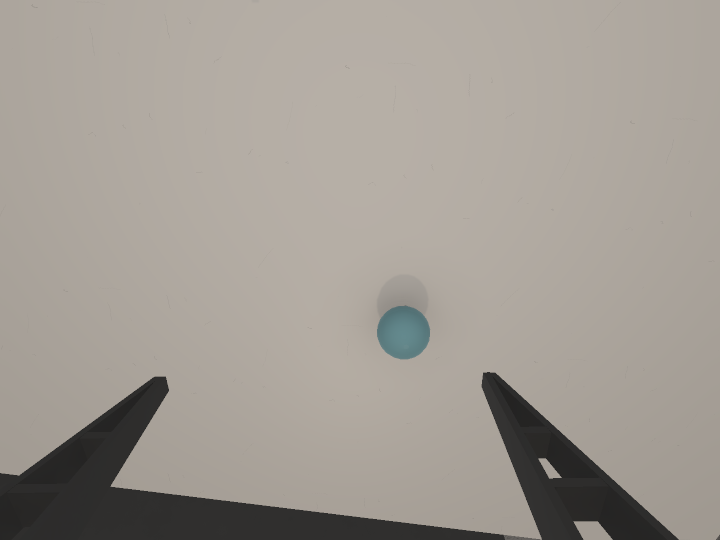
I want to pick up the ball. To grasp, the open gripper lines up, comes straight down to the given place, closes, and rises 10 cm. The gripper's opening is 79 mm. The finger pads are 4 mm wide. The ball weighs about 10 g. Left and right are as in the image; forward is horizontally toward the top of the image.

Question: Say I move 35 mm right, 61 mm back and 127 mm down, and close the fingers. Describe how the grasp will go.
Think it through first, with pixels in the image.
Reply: Open fingertips: (337, 333) and (467, 331)
Their height above the table: 15 mm
Way in: clear.
The fingers overlap it by 17 mm from their tips.
Width at the pads: 31 mm
Once gripped, the pads press on it head-on.
Weight: about 10 g
Center of mass: (403, 332), 1 mm horizontally from the middle of where it's gripped
The pads can hold that.
Answer: It's held firmly, and lifts cleanly.
